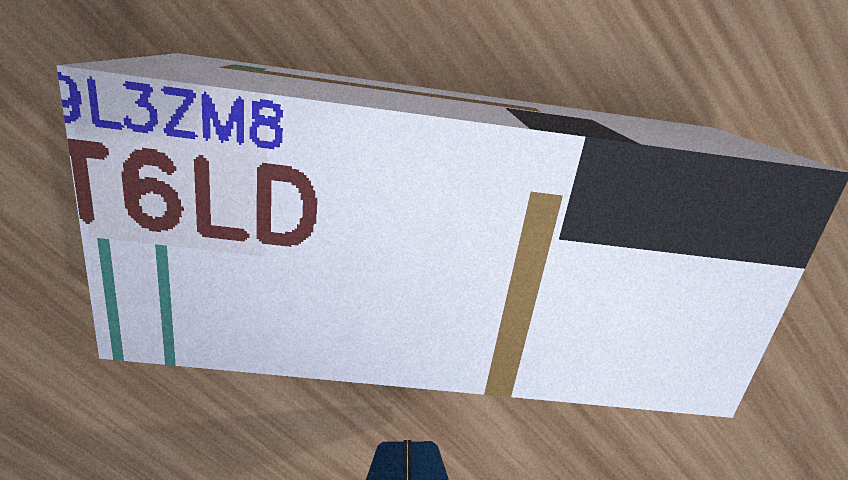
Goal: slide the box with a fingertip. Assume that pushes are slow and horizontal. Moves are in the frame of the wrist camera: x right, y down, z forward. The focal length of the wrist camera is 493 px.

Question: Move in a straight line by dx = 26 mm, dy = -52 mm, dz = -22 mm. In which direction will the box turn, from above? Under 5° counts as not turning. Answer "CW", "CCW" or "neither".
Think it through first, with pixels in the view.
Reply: The push goes from (407, 448) to (537, 224).
In the view, it goes mostly up.
The center of mass is at (444, 228). Projected to the push's height, it's at (443, 221).
The push's line passes right of the center of mass.
Pushing up, right of the center of mass, turns it counterclockwise.
Answer: CCW
